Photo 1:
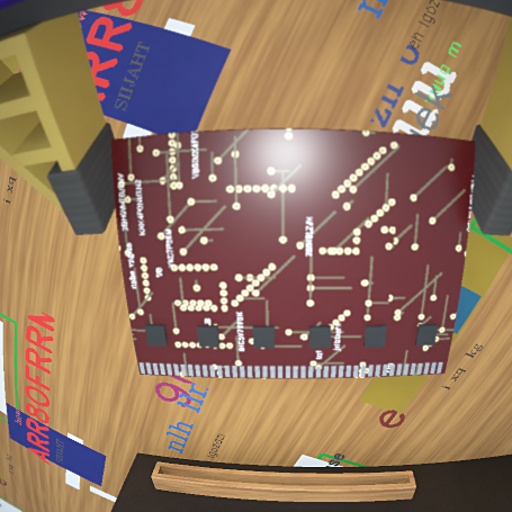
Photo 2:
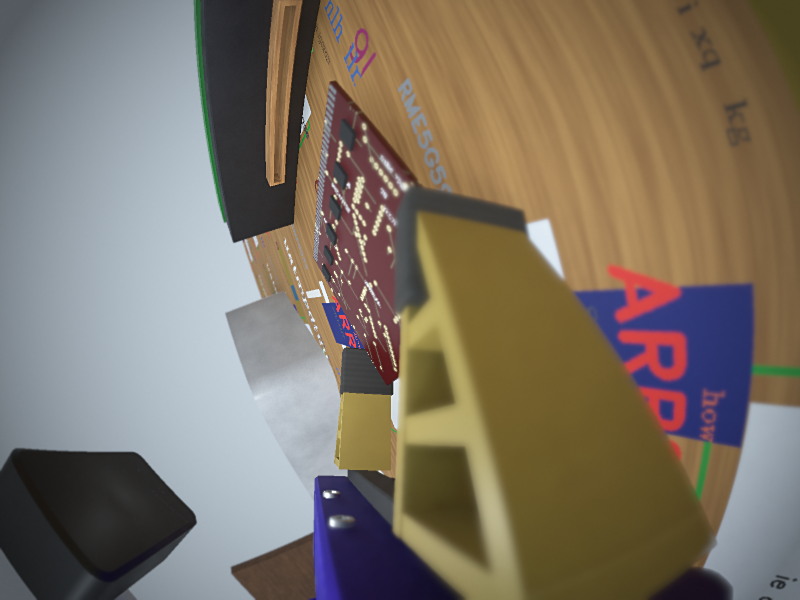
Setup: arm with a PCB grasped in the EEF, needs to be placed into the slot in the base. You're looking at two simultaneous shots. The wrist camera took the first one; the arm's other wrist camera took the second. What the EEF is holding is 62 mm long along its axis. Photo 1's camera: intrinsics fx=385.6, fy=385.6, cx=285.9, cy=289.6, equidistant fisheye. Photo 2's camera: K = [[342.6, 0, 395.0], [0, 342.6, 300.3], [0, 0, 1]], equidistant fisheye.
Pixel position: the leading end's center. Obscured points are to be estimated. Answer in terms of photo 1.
(293, 377)
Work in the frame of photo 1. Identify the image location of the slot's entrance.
(282, 480)
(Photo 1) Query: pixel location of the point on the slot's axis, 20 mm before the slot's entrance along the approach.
(281, 440)
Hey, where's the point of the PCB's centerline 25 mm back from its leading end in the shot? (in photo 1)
(294, 289)
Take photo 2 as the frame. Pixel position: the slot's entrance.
(280, 108)
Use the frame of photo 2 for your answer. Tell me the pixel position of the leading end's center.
(319, 192)
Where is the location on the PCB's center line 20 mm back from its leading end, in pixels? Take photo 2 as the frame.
(347, 238)
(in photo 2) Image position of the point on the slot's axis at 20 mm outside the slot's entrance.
(295, 138)
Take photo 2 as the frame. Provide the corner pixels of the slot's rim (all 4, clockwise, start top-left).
(284, 6), (296, 5), (281, 181), (274, 183)
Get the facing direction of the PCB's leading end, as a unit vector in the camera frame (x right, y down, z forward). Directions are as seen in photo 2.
[-0.51, -0.83, 0.22]
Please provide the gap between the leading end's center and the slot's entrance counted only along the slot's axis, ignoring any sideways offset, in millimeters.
44.6
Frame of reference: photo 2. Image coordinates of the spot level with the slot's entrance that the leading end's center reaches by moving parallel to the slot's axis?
(279, 115)
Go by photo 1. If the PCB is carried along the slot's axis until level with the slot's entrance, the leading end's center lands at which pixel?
(292, 480)
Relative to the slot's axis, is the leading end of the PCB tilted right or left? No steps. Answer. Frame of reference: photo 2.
left
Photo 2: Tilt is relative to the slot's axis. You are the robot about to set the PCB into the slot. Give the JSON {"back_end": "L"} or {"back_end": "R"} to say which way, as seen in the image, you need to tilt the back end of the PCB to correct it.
{"back_end": "L"}
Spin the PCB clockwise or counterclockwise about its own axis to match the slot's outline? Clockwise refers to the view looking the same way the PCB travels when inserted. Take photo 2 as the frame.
clockwise
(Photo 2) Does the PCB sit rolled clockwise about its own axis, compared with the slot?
no
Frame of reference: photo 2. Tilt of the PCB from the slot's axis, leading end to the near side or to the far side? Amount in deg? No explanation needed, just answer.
1 deg to the near side
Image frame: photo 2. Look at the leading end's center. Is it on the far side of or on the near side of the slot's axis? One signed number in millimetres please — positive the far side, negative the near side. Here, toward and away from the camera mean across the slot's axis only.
3.2
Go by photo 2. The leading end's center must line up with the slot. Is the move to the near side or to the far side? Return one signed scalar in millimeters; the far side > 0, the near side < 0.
-3.2
